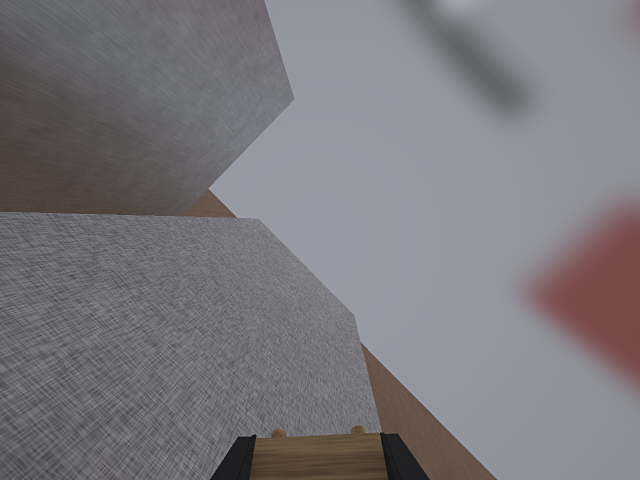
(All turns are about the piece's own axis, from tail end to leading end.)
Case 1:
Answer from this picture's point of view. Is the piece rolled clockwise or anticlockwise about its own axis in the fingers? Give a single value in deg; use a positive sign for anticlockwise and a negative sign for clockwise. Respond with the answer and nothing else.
3

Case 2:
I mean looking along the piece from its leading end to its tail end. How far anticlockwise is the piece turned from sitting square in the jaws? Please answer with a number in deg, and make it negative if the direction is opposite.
-3
